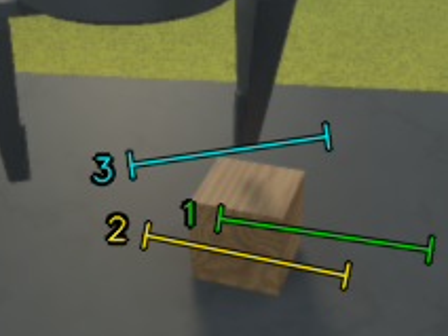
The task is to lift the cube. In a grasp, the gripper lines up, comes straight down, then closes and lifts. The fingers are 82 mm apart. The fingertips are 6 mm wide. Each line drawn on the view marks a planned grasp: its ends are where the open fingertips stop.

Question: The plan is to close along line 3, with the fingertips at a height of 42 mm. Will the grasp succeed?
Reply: No
